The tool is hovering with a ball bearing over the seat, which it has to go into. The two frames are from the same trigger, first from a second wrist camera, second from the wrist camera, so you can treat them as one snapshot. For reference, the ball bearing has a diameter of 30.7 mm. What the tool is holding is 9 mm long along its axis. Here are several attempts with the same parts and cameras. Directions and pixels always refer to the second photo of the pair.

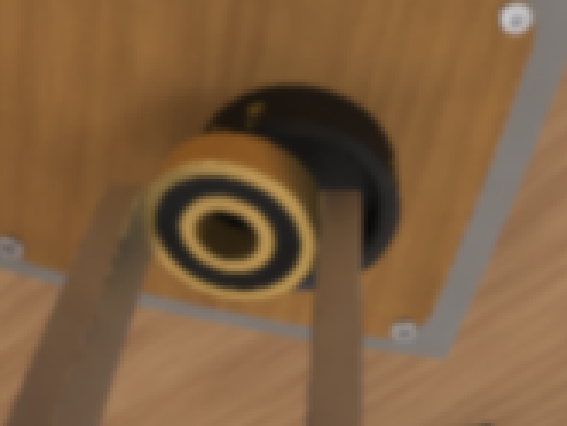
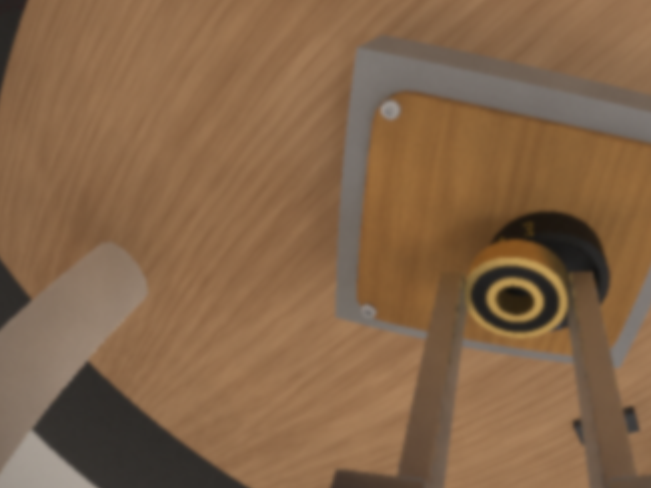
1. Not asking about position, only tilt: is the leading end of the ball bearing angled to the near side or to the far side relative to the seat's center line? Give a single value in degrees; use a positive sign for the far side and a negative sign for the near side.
0
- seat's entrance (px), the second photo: (547, 285)

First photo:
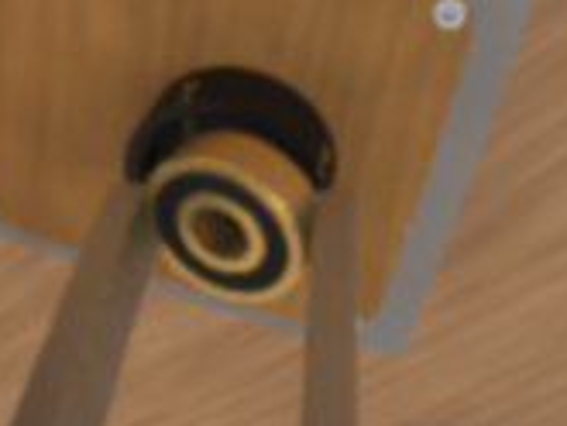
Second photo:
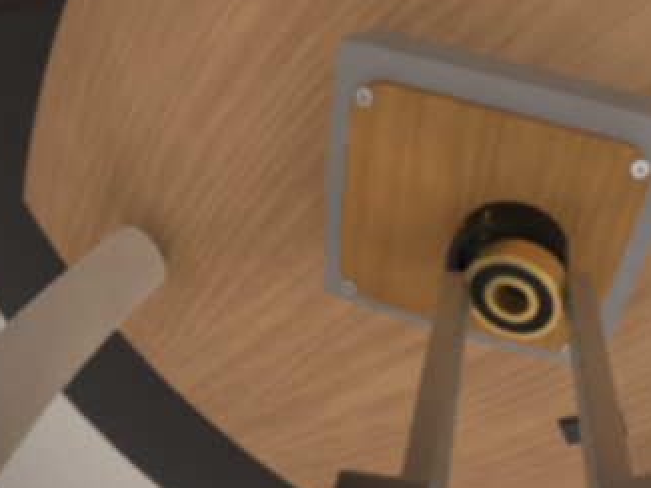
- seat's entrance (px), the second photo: (505, 274)
